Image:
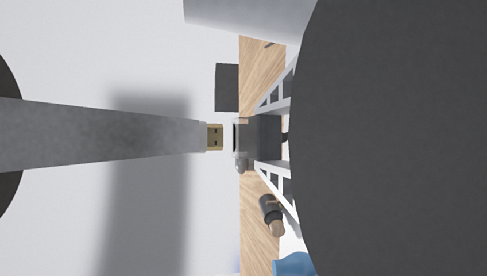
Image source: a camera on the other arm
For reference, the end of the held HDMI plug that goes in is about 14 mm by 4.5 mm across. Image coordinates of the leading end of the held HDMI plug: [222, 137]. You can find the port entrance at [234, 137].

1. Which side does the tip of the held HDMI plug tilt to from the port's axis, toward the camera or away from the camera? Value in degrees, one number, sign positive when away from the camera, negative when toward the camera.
1
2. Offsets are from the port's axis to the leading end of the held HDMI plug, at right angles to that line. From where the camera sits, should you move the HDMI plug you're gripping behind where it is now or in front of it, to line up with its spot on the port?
In front
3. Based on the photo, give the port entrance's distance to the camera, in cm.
11.3 cm
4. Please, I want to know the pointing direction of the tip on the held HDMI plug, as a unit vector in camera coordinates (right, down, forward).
[0.92, 0.00, 0.39]
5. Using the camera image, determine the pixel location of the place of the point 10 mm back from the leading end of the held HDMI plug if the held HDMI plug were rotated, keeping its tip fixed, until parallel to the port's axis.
[203, 137]
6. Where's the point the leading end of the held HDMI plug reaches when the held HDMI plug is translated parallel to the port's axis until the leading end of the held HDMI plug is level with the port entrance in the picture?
[230, 137]
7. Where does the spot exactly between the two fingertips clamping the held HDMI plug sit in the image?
[196, 136]
